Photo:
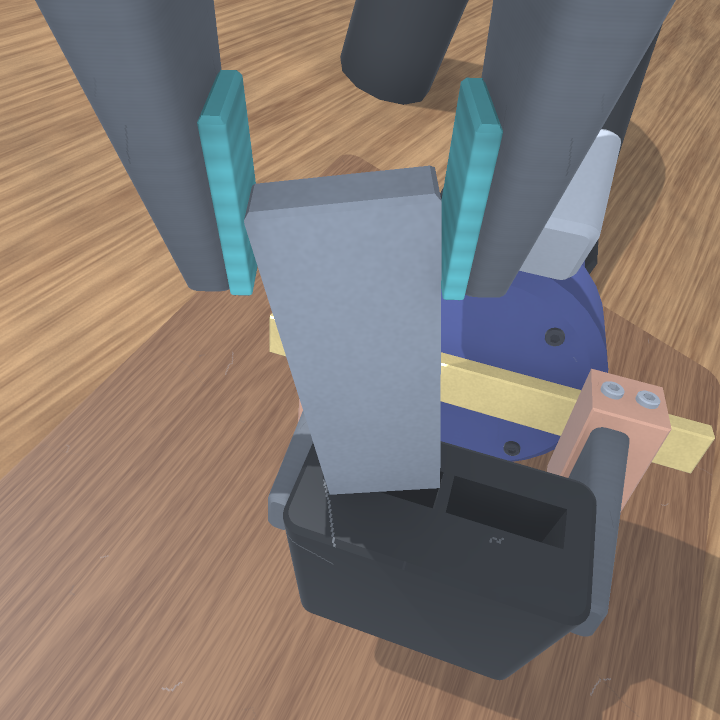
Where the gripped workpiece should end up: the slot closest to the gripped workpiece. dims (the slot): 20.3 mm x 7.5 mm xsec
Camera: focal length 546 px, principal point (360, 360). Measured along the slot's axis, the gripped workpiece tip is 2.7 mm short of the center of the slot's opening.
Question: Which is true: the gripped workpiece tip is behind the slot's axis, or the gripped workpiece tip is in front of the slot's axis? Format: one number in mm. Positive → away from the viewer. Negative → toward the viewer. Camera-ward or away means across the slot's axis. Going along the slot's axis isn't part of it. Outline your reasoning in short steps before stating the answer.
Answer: Tip at (384, 476), slot at (385, 473)
Gap along the axis ≈ 2.7 mm
Pushed straight in, it lands at (383, 483)
Its miss has a component of 10.1 px toward the viewer
Scale that way ≈ 5.02 px/mm
Offset = 10.1 / 5.02 = 2.0 mm
So: -2.0
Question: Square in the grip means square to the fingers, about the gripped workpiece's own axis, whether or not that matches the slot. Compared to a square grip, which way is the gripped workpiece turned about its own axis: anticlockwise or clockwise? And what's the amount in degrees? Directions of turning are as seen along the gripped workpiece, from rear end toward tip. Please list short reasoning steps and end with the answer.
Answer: Across its tip, its midline runs from (333, 479) to (434, 473)
Square in the fingers, that would run from (333, 479) to (434, 474)
So it's rolled about 0°
So: 0°
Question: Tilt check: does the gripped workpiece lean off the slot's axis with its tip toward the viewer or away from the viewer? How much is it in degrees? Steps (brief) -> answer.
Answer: If it were straight, the gripped workpiece would be seen about 27° from end-on
It's seen about 29° from end-on
Its rear end leans 29 - 27 = 2° away from the viewer, so its tip points toward the viewer
So: toward, 2°
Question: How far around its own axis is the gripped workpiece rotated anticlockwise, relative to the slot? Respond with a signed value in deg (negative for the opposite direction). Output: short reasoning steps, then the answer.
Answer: Across its tip, its midline runs from (333, 479) to (434, 473)
Matched to the slot, that would run from (336, 465) to (433, 488)
So it's rolled about 19° anticlockwise
So: 19
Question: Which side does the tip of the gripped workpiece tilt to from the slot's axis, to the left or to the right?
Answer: right
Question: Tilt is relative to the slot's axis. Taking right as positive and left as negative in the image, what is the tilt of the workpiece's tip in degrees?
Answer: 8°
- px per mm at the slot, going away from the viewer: 5.0
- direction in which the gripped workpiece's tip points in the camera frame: [0.11, 0.66, 0.75]
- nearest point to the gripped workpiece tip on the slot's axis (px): (385, 466)
